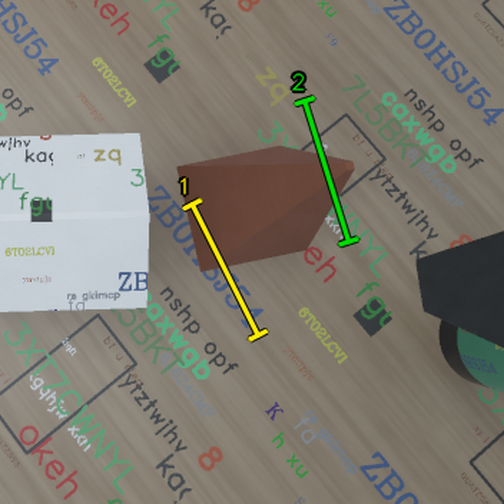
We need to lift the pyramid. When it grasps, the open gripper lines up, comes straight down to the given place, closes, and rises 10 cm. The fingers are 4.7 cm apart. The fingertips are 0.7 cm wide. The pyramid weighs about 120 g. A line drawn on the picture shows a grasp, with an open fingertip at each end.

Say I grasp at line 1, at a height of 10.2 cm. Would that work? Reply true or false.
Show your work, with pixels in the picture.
Open fingertips: (192, 204) and (258, 335)
Way in: clear.
Between the pads: nothing. They close 3.1 cm to the side of it.
Answer: false
